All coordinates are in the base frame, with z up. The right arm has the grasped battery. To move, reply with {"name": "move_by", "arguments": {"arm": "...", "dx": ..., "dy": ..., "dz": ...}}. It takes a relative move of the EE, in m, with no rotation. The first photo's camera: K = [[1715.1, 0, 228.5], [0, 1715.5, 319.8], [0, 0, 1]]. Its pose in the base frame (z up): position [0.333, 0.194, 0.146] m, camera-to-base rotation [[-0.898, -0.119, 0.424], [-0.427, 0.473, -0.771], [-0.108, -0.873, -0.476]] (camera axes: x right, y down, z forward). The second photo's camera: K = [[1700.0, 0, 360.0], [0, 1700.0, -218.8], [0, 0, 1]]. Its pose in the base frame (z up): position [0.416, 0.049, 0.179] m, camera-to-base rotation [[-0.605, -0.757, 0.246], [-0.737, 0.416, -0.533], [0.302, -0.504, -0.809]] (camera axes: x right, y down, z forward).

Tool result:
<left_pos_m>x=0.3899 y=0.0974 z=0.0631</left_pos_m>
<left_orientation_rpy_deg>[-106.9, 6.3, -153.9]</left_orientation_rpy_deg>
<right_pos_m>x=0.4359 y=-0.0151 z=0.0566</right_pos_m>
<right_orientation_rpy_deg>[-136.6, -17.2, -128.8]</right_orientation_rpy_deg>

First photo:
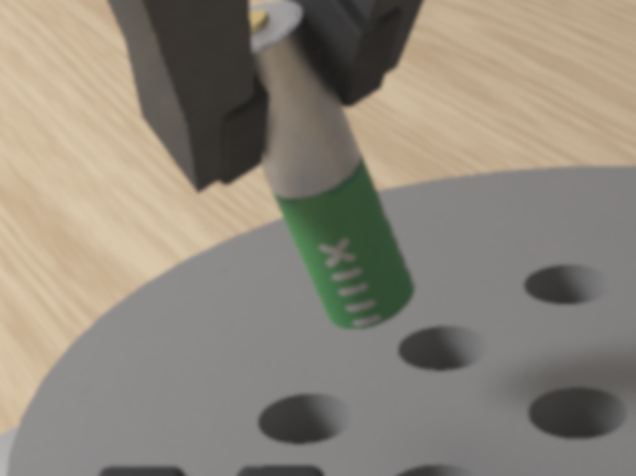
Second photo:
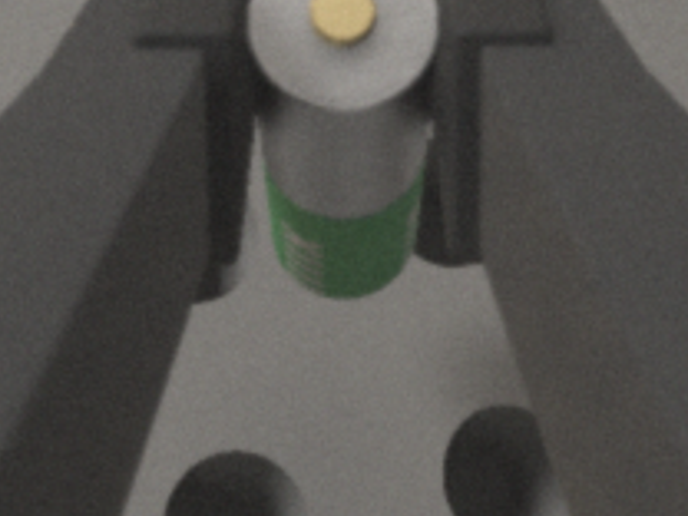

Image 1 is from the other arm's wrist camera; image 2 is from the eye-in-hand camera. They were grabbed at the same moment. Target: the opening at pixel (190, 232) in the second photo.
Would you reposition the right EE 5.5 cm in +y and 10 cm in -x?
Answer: {"name": "move_by", "arguments": {"arm": "right", "dx": -0.1000, "dy": 0.0550, "dz": 0.0000}}
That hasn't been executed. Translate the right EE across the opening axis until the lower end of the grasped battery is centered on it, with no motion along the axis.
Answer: {"name": "move_by", "arguments": {"arm": "right", "dx": 0.0104, "dy": 0.0060, "dz": 0.0000}}
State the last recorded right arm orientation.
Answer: [-136.6, -17.2, -128.8]
